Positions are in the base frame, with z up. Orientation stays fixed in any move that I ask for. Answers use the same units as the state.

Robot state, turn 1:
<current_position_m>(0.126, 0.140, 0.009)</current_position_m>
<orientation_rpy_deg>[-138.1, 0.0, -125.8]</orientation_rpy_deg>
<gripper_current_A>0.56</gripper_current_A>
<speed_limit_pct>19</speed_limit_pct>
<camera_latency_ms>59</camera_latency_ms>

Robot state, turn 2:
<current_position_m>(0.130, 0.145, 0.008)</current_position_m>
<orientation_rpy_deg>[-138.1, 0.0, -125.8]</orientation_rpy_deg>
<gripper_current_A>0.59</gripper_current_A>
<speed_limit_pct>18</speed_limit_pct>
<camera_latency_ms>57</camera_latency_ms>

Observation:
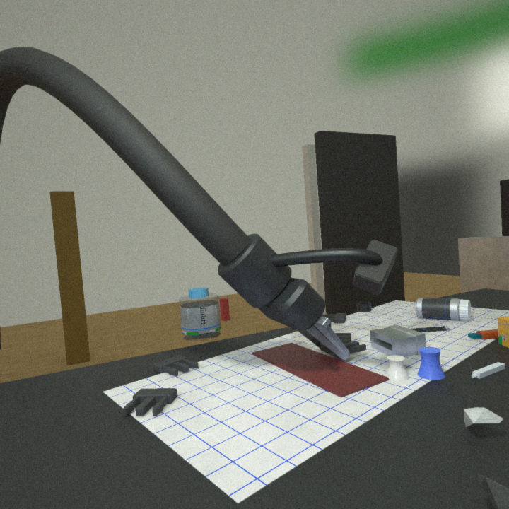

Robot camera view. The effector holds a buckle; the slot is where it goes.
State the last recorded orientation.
[-138.1, 0.0, -125.8]
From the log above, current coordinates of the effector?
(0.130, 0.145, 0.008)
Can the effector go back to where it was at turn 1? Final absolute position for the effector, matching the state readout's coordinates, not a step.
(0.126, 0.140, 0.009)
